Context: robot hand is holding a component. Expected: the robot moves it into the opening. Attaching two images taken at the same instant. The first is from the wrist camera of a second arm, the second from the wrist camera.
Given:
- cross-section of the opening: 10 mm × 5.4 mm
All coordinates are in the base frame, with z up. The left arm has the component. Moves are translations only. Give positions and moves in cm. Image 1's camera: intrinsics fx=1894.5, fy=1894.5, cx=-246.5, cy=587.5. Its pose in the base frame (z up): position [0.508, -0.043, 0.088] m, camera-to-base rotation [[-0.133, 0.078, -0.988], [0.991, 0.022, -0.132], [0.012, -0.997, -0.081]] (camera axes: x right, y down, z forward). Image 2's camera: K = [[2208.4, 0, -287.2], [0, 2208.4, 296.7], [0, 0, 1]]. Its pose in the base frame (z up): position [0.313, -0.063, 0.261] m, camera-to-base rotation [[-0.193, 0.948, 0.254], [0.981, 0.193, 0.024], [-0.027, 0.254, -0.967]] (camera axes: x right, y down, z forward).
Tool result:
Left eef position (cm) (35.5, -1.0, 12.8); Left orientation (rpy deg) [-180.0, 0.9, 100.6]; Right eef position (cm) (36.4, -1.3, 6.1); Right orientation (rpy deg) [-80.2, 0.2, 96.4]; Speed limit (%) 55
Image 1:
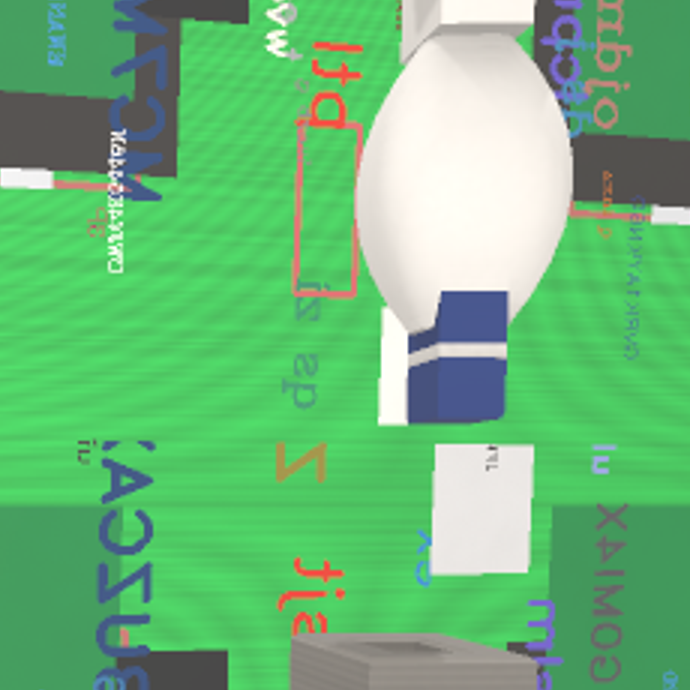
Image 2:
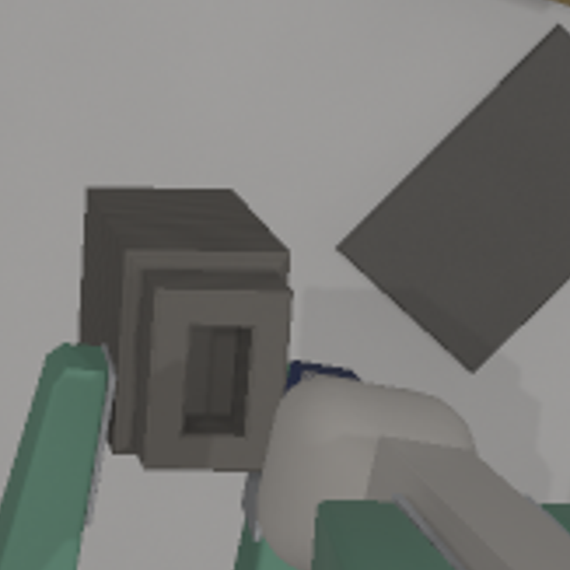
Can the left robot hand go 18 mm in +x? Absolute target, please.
(37.3, -1.0, 12.8)

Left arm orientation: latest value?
[-180.0, 0.9, 100.6]
